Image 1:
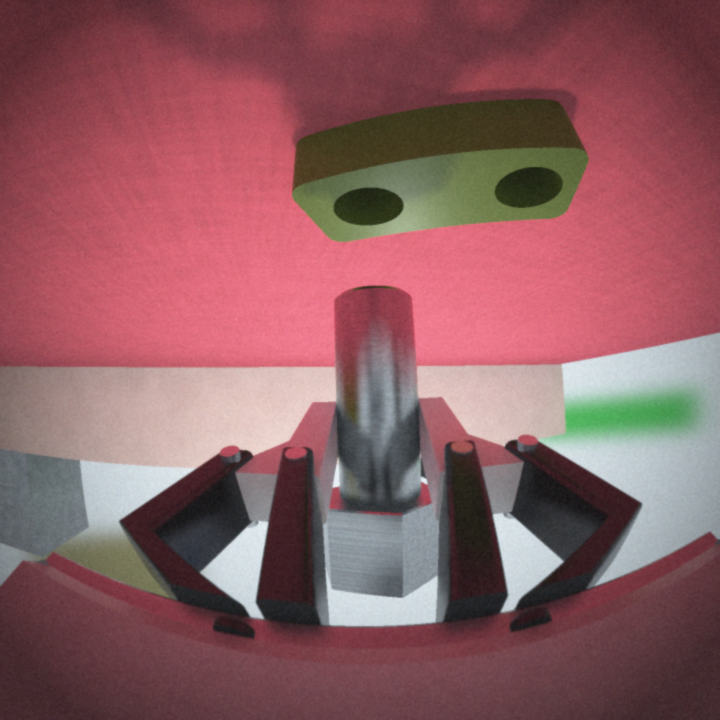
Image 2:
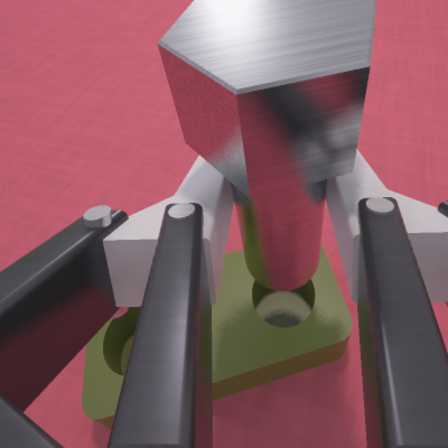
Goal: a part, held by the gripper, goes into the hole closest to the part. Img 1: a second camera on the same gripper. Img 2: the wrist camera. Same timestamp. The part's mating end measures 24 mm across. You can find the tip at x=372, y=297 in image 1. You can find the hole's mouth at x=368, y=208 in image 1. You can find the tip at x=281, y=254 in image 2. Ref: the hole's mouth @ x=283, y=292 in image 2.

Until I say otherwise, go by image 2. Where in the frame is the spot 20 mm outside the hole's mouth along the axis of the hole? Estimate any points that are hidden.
x=282, y=269
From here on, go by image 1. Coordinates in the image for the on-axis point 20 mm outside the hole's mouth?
x=371, y=259
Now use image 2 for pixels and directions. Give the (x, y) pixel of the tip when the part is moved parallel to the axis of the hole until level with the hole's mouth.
x=283, y=296
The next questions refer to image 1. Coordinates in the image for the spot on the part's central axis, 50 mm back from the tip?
x=379, y=463
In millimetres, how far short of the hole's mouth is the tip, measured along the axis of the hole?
33.6 mm
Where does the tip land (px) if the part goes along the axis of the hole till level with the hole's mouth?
x=368, y=206
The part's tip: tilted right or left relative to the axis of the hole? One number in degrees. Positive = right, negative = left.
0
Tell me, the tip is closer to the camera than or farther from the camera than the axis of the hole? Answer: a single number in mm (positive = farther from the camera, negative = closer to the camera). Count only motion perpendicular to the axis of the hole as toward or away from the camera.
-1.3
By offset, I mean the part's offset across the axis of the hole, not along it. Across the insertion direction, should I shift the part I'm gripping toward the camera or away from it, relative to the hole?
I should shift it away from the camera.
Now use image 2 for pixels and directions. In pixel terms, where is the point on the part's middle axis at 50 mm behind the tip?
x=277, y=152
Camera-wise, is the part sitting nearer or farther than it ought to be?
nearer
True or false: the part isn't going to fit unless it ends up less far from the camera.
False
